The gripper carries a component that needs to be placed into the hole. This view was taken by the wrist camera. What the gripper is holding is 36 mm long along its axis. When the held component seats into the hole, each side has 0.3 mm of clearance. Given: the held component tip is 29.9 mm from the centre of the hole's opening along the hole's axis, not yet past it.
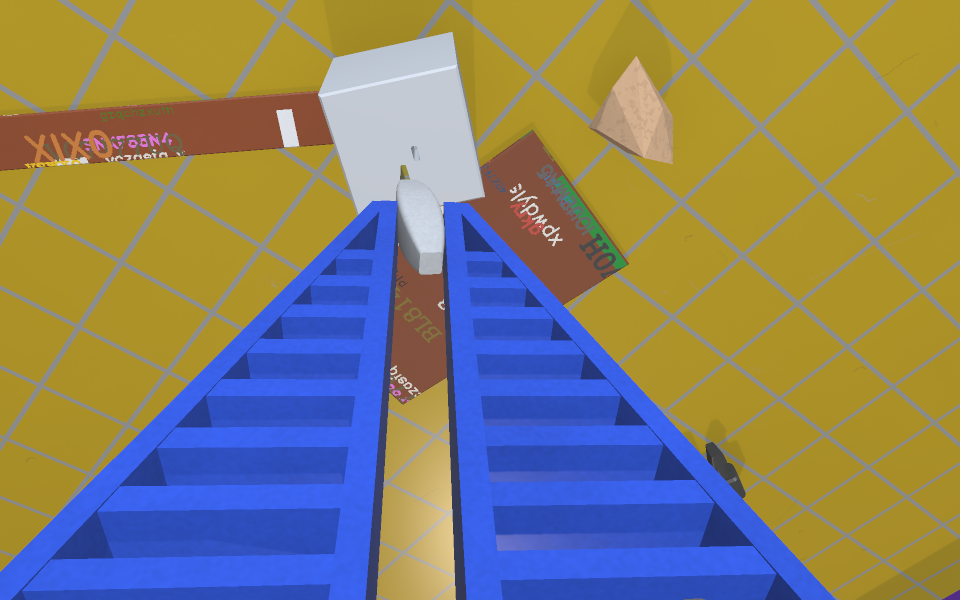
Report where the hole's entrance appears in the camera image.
(415,153)
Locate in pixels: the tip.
(402,172)
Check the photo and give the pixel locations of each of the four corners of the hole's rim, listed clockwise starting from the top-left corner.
(410,146), (416,145), (420,160), (414,161)
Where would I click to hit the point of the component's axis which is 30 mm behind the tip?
(425,245)
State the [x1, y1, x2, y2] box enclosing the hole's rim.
[410, 145, 420, 161]
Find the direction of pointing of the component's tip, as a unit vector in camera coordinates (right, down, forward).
[-0.22, -0.58, 0.78]
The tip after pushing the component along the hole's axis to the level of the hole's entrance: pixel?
(406,125)
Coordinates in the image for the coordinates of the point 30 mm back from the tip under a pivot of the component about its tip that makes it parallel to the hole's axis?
(398,238)
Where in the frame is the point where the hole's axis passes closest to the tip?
(414,203)
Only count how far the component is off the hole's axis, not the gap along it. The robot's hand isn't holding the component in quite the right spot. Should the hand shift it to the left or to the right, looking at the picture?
It should shift it to the right.
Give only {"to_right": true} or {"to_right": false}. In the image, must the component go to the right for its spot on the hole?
{"to_right": true}
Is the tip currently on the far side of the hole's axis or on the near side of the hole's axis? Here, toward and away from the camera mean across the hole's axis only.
Near side
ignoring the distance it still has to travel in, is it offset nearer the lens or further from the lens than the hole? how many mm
nearer the lens, 7.2 mm
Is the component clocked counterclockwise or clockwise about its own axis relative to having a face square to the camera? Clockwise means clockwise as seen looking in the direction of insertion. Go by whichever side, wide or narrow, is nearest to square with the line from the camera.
Clockwise
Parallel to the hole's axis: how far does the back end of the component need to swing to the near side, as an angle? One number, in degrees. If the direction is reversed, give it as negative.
+2.7
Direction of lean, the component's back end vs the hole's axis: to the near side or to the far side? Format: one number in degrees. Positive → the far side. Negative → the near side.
+2.7
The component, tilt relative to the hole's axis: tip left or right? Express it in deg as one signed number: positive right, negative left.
-9.4
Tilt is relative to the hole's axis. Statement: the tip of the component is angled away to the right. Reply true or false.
false
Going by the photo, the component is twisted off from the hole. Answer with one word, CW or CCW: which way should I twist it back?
CCW
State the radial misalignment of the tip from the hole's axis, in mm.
7.7 mm
